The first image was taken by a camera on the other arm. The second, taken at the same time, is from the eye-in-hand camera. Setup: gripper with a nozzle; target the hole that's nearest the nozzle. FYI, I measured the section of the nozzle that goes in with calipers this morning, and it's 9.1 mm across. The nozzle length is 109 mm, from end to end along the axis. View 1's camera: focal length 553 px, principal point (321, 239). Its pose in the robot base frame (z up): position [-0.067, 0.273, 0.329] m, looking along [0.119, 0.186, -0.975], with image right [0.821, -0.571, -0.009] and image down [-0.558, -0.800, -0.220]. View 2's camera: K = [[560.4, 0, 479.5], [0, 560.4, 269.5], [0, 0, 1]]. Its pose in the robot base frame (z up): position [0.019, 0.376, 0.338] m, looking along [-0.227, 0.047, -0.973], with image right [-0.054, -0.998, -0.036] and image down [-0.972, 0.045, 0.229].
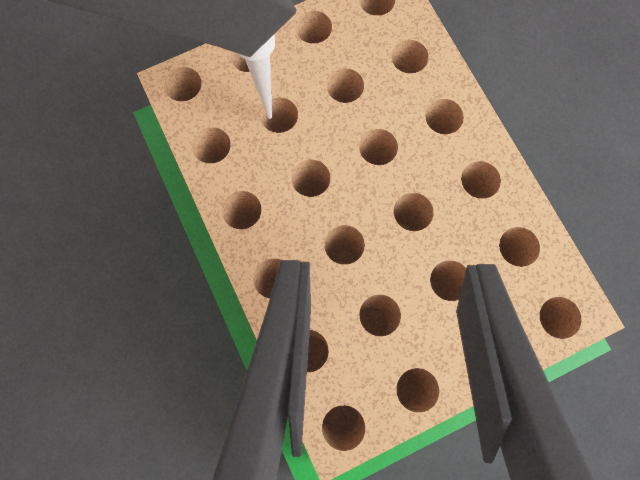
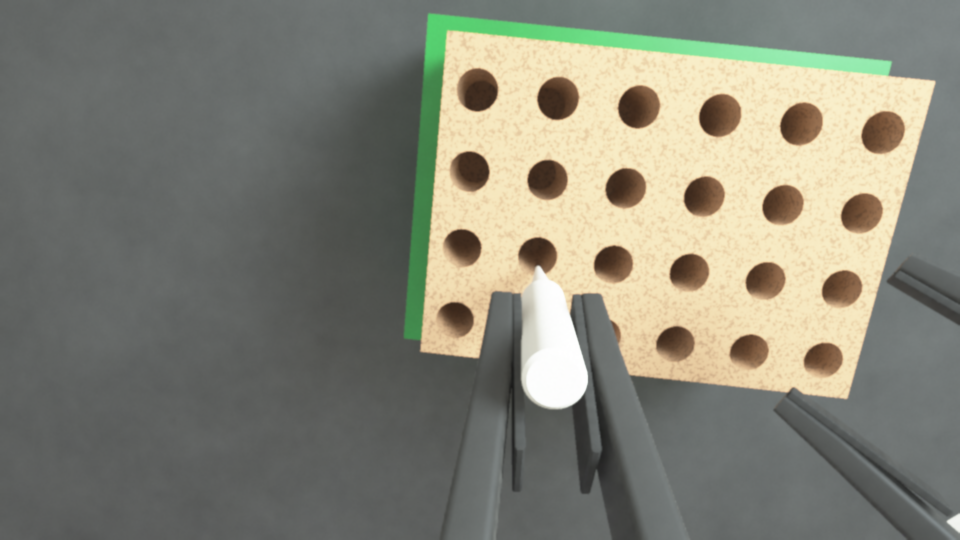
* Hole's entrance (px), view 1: (279, 115)
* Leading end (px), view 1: (269, 116)
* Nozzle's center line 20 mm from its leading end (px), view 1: (264, 89)
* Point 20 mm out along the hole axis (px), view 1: (274, 90)
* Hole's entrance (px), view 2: (537, 256)
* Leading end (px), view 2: (537, 268)
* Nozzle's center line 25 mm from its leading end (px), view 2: (540, 283)
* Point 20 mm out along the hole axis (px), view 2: (541, 268)
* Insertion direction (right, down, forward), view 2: [0.04, -0.23, 0.97]
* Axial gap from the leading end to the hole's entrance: 3 mm
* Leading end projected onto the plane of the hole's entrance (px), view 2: (537, 266)
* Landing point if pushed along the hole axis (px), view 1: (270, 120)
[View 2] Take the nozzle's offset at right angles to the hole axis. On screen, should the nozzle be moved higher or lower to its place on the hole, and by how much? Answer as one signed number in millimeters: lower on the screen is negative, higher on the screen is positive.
+4 mm
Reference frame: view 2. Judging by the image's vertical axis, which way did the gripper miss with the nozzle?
Down
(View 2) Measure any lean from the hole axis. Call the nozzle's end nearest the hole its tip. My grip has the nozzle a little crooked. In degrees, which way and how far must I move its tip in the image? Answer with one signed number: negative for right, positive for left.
2°
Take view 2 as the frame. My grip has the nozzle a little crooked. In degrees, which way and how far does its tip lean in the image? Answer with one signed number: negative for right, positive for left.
-2°
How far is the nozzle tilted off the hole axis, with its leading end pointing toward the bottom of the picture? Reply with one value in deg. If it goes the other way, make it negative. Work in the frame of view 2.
1
